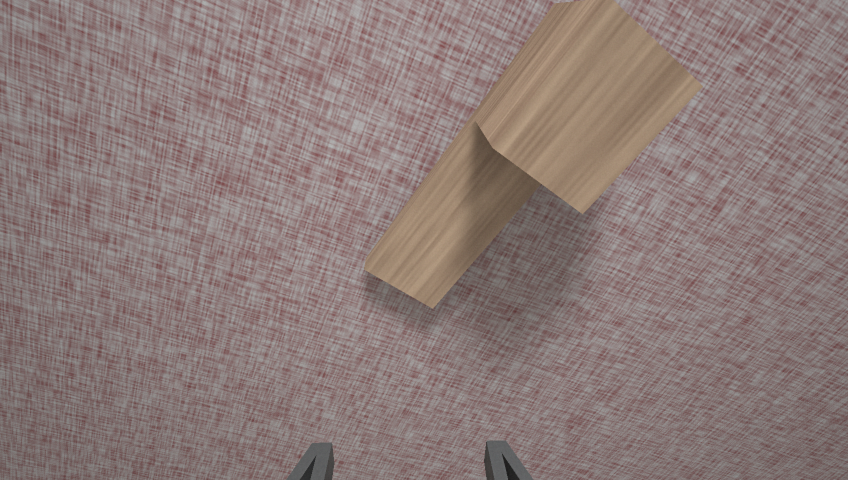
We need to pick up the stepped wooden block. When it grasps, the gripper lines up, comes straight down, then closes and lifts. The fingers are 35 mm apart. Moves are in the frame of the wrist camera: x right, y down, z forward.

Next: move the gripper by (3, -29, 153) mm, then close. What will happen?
A finger hits the stepped wooden block on the way in.

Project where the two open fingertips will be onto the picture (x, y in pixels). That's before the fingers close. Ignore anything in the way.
(393, 273) and (453, 273)

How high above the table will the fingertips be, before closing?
7 mm
